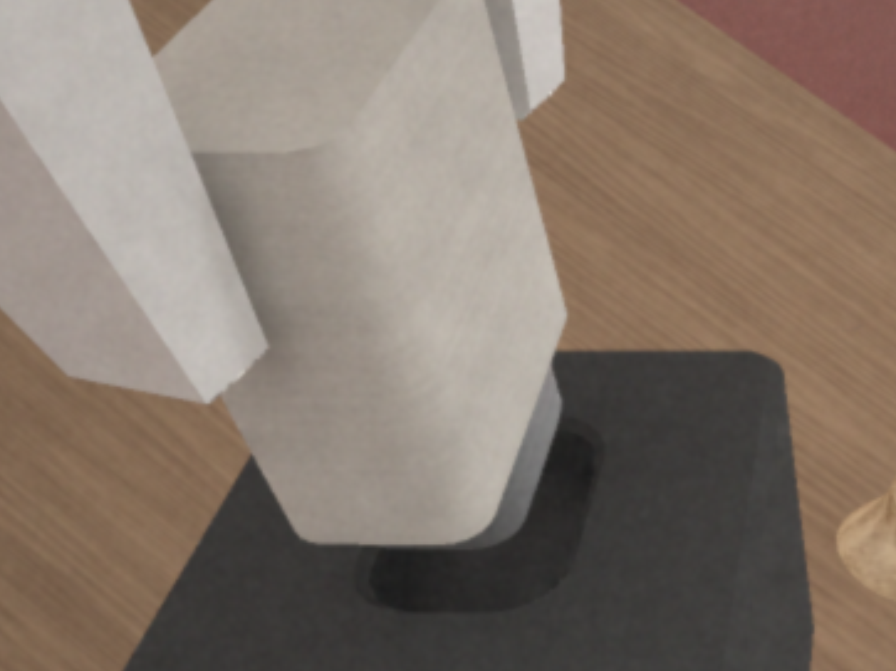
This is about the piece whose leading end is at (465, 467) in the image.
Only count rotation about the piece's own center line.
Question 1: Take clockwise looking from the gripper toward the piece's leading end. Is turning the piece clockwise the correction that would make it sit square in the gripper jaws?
Yes
